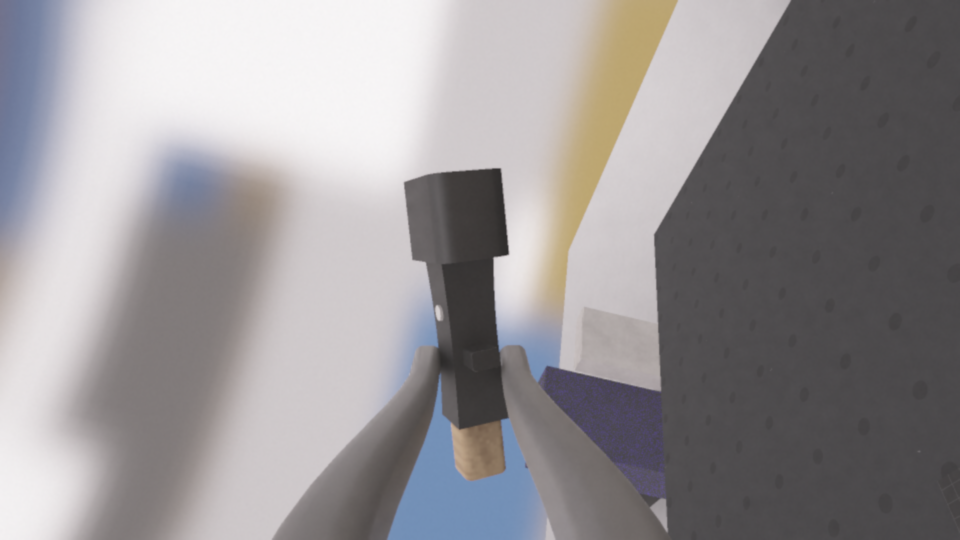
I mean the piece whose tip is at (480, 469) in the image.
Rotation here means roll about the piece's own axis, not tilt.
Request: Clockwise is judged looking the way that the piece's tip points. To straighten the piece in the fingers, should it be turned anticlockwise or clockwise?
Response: Clockwise
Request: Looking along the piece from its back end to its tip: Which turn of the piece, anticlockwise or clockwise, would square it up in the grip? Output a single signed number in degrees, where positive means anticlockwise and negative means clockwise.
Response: -20
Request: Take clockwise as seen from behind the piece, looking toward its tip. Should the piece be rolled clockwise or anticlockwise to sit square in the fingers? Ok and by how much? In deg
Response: 20 degrees clockwise
